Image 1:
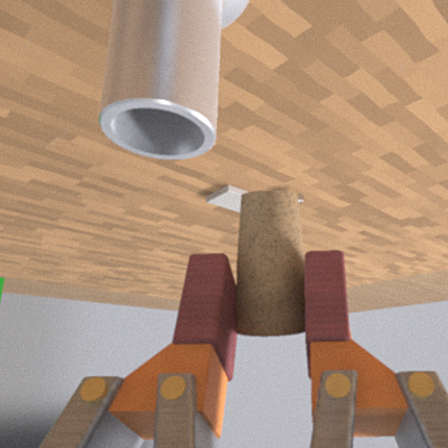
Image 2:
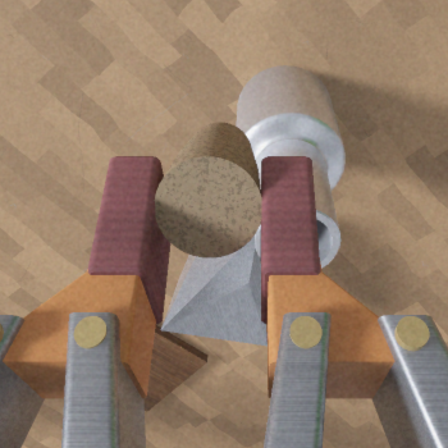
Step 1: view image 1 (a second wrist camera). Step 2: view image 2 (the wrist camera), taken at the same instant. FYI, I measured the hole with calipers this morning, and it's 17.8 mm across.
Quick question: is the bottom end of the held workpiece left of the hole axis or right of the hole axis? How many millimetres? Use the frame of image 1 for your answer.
24.9 mm right

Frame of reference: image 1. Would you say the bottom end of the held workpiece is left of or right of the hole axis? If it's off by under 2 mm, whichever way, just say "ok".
right

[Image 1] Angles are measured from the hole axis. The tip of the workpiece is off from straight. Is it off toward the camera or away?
toward

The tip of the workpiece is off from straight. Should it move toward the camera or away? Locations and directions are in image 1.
away

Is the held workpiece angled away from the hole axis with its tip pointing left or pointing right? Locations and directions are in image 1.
left

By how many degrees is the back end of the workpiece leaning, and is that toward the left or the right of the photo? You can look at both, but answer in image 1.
3°, toward the right.

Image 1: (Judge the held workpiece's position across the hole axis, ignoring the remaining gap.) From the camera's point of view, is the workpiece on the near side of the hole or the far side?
The far side.
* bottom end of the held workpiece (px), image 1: (269, 195)
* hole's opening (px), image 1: (159, 134)
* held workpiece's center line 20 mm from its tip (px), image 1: (271, 272)
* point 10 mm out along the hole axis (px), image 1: (155, 179)
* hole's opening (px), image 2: (297, 243)
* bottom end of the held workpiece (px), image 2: (220, 152)
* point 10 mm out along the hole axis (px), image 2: (300, 269)
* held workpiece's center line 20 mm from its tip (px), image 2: (214, 180)
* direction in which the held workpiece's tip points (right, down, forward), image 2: [0.00, -0.27, 0.96]
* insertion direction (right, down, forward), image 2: [0.00, -0.50, 0.87]
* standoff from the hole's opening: 1.9 mm
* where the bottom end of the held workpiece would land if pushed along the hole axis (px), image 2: (221, 148)
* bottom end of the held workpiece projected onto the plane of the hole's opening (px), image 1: (269, 188)

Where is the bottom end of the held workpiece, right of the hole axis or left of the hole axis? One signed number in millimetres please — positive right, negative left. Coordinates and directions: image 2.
-18.5

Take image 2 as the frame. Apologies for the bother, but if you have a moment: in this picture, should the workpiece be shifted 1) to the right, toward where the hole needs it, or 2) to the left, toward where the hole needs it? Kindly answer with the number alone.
1
